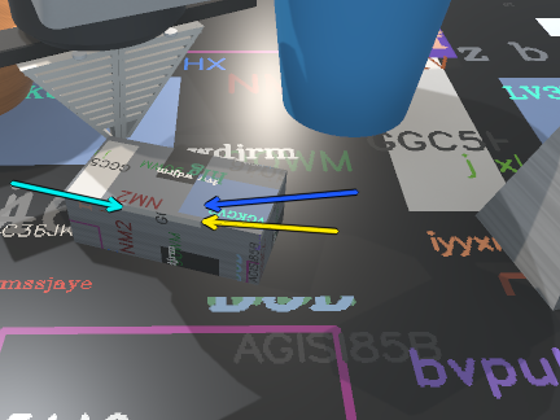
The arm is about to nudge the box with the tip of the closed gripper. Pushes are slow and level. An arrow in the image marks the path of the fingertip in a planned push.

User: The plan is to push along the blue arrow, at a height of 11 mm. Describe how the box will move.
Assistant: It slides along with almost no turn.
